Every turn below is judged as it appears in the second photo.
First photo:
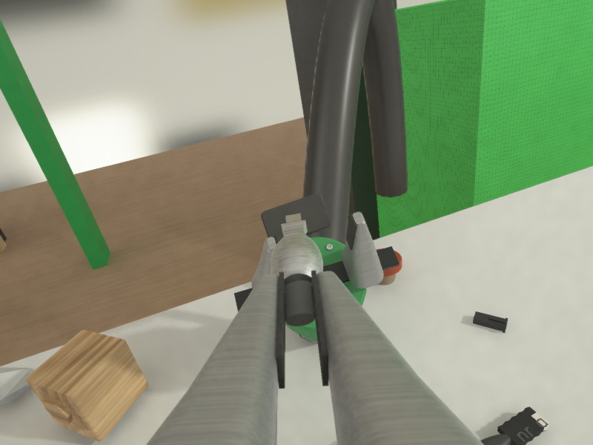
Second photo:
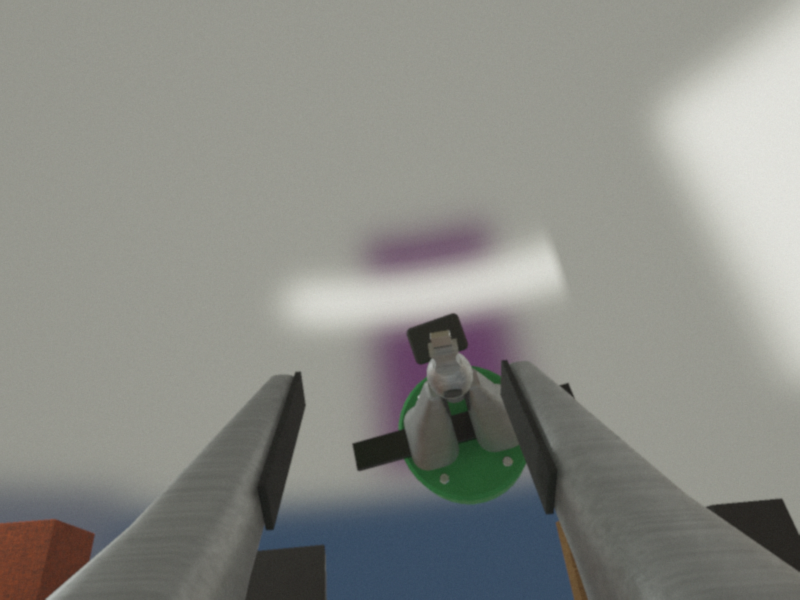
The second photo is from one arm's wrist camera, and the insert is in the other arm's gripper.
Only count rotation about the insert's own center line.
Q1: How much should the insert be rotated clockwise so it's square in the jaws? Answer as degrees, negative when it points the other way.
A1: -7
